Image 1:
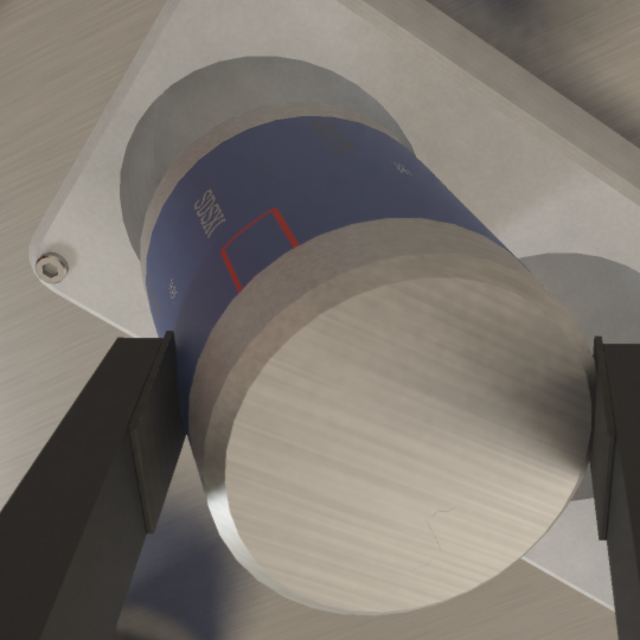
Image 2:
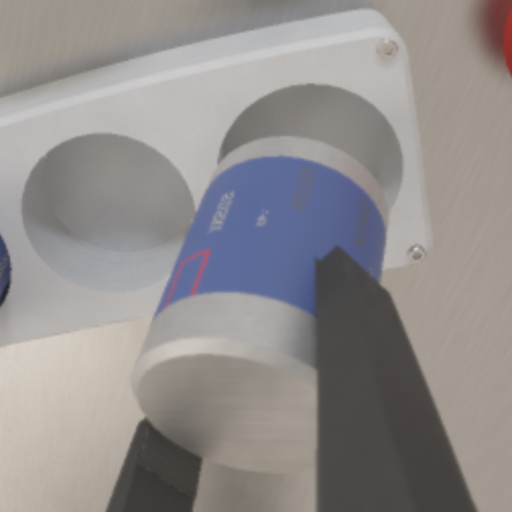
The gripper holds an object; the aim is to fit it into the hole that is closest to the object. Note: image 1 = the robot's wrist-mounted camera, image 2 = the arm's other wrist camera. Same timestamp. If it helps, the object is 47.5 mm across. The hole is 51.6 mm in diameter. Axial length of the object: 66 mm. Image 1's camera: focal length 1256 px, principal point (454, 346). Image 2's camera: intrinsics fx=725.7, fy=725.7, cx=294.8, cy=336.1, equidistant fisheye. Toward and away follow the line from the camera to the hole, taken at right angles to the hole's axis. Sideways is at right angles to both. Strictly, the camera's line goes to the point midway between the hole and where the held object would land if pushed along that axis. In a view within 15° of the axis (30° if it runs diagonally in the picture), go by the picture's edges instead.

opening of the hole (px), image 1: (273, 208)
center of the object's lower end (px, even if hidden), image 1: (292, 246)
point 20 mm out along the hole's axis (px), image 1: (255, 256)
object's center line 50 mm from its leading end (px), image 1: (379, 391)
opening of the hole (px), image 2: (310, 173)
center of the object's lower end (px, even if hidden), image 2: (298, 206)
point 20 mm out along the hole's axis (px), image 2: (315, 204)
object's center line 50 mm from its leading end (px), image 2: (256, 359)
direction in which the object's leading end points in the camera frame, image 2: [0.18, -0.77, 0.61]
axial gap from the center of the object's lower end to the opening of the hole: 14.5 mm
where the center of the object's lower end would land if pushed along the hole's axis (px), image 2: (296, 183)
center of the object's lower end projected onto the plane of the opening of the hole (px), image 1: (303, 211)

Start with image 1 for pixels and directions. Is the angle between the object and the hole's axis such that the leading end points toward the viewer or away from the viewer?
away

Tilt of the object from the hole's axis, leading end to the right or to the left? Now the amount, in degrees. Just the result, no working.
left, 18°

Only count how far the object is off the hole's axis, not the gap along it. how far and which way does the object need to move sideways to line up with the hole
4.9 mm left

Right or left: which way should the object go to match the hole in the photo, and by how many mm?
Left, 4.9 mm

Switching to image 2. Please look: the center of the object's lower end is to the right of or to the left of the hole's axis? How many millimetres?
left, 4.3 mm

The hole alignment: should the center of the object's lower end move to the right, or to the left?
right
